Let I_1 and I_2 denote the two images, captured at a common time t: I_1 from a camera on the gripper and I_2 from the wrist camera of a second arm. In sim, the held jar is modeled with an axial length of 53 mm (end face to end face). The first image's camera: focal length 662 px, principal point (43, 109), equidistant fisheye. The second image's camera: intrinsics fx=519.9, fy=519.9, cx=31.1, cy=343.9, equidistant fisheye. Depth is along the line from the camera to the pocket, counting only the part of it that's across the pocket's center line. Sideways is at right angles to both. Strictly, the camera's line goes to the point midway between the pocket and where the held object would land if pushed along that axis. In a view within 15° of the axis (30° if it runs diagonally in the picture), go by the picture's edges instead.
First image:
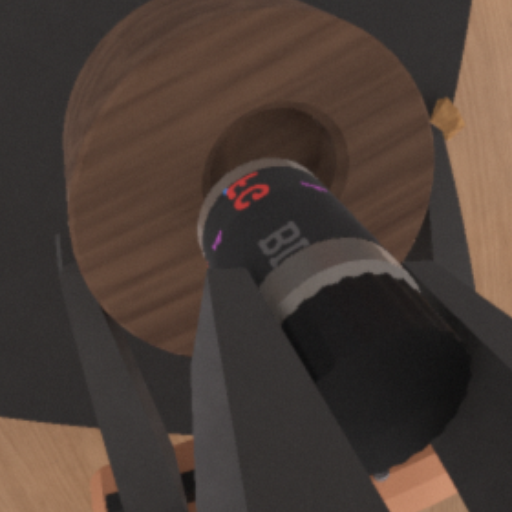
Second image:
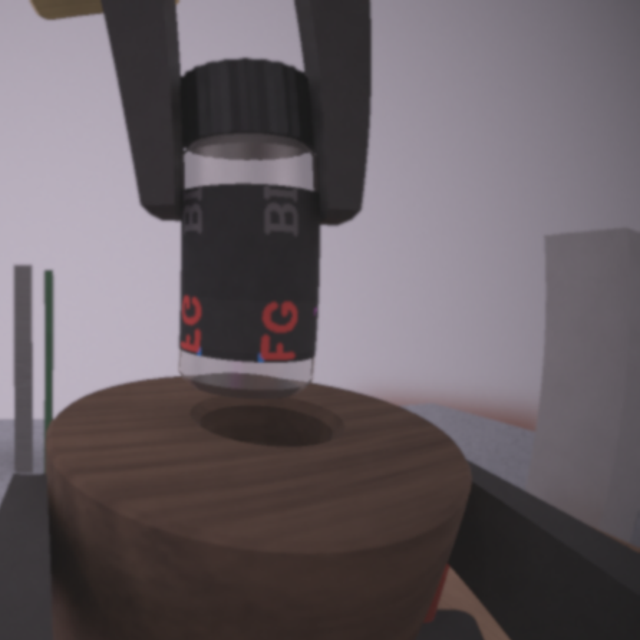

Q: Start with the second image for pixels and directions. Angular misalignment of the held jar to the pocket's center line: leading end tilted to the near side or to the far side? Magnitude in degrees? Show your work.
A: If it were straight, the held jar would be seen about 75° from end-on
It's seen about 77° from end-on
Its back end leans 77 - 75 = 2° to the far side, so its leading end points to the near side
So: Near side, 2 degrees
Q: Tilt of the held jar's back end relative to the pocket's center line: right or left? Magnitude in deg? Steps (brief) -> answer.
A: Leading end at (244, 384)
50 mm back along its center line: (245, 95)
If it were straight, that would be at (247, 92)
The difference has a component of 3.0 px left
At about 5.75 px/mm, that's 3.0 / 5.75 = 0.5 mm
Its back end leans asin(0.5 / 50) = 1° that way, so its leading end points right
So: Left, 1 degree
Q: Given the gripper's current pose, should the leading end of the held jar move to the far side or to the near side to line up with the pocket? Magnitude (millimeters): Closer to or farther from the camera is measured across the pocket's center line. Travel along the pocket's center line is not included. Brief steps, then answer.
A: The second image: leading end at (244, 384), pocket at (267, 416)
The first image: leading end at (260, 217), pocket at (278, 176)
Let g be the gap along the axis, d the offset away from the second image's camera, and s the offset to the right in the second image
s ≈ -4.8 mm
In the second image it looks 5.1 mm out along the axis: 0.95 g + 0.31 d + 0.01 s = 5.1
In the first image it looks 3.6 mm out along the axis: 0.52 g - 0.59 d + 0.62 s = 3.6
Solving: g = 7.0 mm, d = -4.9 mm
So: Far side, 4.9 mm
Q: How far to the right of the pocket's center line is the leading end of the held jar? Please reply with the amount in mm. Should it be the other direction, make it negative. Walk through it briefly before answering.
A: Leading end at (244, 384), pocket at (267, 416)
Gap along the axis ≈ 7.1 mm
Pushed straight in, it lands at (241, 423)
Its miss has a component of 25.9 px left
Scale that way ≈ 5.38 px/mm
Offset = 25.9 / 5.38 = 4.8 mm
So: -4.8
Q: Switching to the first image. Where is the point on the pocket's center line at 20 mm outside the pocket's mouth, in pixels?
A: (317, 226)
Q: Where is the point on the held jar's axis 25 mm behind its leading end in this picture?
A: (308, 288)
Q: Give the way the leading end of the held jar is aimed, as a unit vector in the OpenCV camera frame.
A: [0.01, -0.27, 0.96]
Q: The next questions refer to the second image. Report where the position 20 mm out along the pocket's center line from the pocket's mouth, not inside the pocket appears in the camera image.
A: (277, 308)
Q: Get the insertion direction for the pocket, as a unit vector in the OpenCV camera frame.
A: [0.01, 0.98, 0.20]
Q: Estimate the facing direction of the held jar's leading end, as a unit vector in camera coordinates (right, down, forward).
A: [0.01, 0.99, 0.16]
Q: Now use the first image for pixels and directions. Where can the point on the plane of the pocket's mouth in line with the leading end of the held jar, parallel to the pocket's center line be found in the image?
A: (249, 200)
